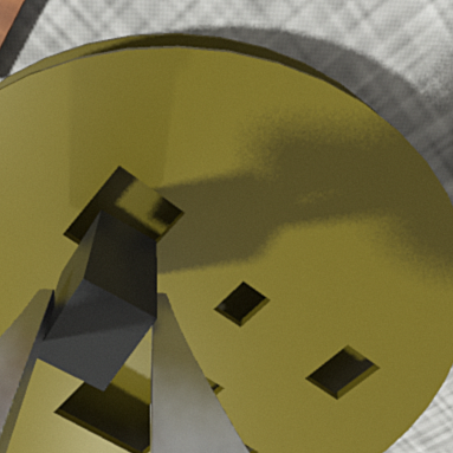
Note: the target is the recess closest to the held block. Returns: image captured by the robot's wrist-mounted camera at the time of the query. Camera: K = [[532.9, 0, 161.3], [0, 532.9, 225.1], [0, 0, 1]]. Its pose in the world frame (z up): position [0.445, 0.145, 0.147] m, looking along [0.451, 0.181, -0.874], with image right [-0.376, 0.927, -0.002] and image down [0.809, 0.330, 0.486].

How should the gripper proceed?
Swing the held block's tail end 7° away from the camera, pivoting on its leading end. Turn it 6° clockwise, as seen from its tail end. Move the held block 2.5 mm right and 4.7 mm towards the camera. Then guide it straight in.

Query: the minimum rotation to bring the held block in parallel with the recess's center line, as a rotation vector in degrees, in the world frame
[-2, 6, 0]

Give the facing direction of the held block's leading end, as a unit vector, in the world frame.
[0.11, 0.03, -0.99]

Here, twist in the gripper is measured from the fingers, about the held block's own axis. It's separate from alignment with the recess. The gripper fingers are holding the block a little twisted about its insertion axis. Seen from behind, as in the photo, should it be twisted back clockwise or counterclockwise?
Counterclockwise

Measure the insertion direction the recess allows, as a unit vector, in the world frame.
[0.00, 0.00, -1.00]

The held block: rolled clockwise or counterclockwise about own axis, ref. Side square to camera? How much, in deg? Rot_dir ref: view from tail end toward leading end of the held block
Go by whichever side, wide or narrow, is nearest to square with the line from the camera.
Clockwise, 21°

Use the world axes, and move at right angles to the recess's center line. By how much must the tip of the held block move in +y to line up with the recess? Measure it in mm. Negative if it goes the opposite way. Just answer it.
1.4
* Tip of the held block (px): [108, 256]
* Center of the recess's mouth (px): [123, 223]
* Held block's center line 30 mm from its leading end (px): [97, 320]
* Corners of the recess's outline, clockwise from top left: [119, 165], [185, 212], [126, 276], [62, 234]
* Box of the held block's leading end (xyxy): [61, 209, 156, 300]
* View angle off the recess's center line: 29°
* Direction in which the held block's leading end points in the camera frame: [-0.01, -0.38, 0.92]
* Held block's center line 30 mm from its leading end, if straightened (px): [96, 333]
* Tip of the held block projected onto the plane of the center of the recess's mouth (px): [112, 237]
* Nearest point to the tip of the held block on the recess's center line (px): [120, 242]
